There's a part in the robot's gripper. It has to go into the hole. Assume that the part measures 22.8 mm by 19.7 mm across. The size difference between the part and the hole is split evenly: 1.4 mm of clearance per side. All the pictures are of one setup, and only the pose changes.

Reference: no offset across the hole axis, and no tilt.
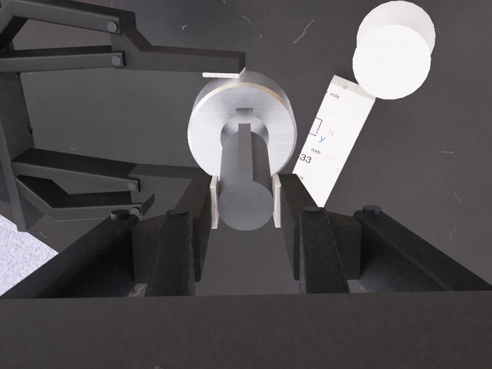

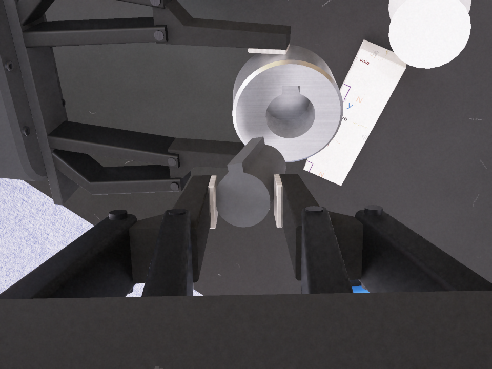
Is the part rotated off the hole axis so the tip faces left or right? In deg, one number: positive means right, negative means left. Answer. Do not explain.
+9

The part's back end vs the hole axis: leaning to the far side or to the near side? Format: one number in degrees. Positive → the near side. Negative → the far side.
+17

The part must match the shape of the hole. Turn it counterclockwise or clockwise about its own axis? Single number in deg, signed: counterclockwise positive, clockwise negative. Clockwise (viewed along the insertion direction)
-12
